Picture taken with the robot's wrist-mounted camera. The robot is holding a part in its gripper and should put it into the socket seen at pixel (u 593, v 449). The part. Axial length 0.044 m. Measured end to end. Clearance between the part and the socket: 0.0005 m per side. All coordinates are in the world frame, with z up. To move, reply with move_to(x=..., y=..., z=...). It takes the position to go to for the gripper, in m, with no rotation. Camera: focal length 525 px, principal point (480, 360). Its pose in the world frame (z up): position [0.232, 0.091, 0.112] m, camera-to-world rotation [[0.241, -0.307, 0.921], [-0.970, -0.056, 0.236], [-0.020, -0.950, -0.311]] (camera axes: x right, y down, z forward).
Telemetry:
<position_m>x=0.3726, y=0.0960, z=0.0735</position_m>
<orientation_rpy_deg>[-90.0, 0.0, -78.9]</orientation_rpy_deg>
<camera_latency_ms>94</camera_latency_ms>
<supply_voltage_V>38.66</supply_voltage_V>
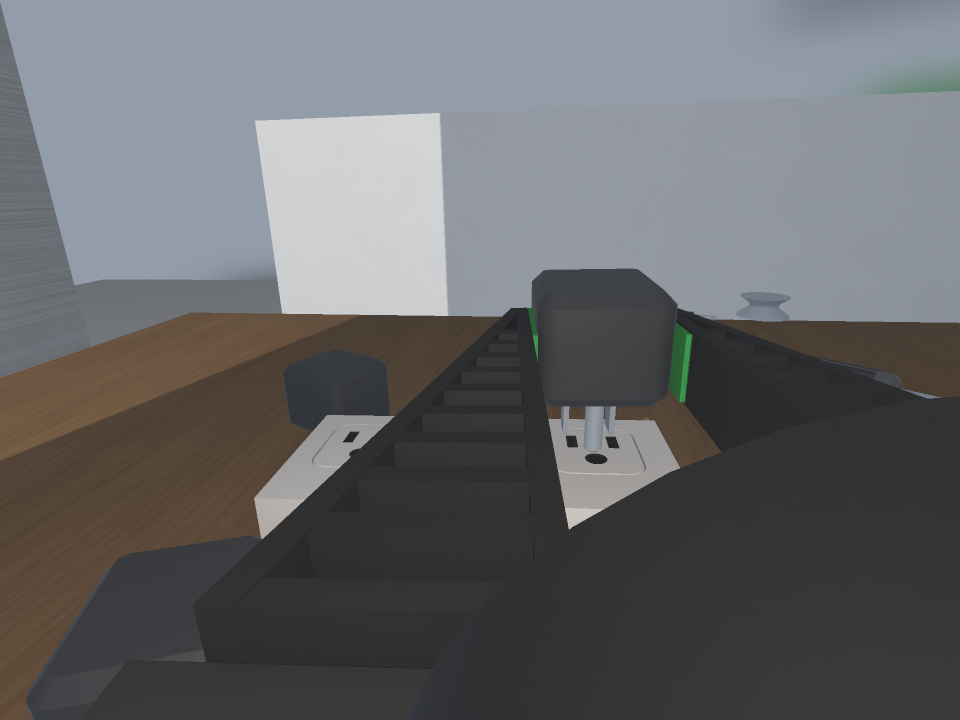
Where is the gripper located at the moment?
x=0.3726, y=0.0960, z=0.0735
